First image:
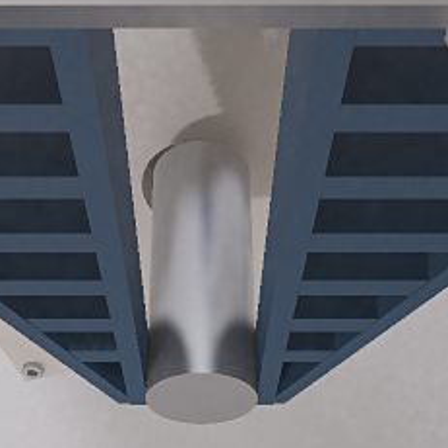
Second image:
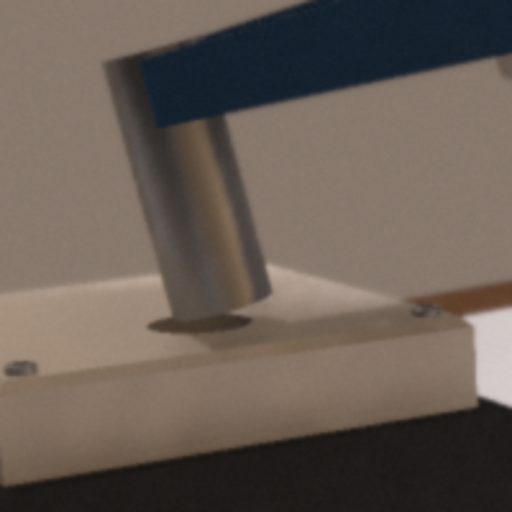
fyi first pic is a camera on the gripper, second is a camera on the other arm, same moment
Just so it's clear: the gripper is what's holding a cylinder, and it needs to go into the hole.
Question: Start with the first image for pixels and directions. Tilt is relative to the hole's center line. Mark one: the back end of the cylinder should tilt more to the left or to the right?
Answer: right

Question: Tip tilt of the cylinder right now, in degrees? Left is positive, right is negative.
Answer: -2.8°

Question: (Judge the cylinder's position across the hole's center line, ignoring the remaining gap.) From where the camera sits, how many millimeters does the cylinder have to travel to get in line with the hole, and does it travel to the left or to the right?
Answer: 2.2 mm, to the left

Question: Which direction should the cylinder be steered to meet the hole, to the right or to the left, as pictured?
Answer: It should be steered to the left.

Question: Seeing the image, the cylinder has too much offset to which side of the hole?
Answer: The right

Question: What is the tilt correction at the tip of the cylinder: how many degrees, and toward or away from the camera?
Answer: 11.7° away from the camera

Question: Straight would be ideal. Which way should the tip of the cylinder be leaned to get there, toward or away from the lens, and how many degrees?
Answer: Away from the lens, 11.7°

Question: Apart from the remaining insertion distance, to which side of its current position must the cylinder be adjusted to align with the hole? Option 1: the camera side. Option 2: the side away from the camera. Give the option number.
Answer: 2

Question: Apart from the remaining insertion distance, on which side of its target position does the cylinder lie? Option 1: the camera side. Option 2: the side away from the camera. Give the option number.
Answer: 1

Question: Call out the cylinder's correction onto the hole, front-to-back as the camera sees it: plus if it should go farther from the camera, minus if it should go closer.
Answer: +3.6 mm
